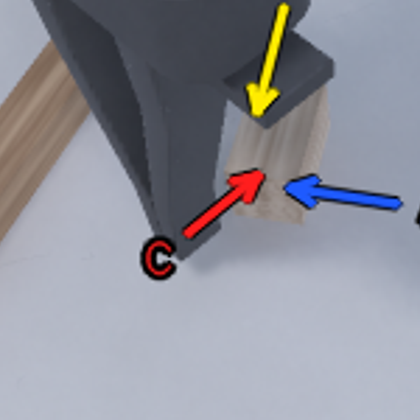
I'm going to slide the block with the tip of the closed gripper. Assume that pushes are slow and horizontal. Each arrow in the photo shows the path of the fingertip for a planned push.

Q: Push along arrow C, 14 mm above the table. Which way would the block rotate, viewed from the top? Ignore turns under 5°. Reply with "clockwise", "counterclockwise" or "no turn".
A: no turn
